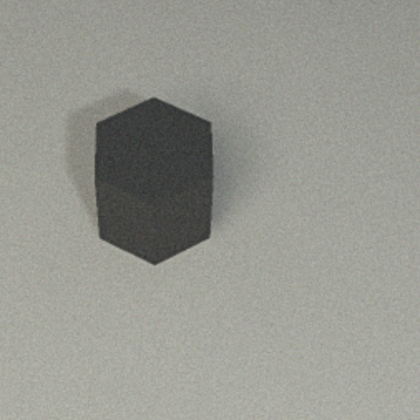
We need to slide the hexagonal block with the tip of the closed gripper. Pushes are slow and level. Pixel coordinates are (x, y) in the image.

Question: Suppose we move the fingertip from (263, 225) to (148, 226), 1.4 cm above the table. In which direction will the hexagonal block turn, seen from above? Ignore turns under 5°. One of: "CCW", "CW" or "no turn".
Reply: CW
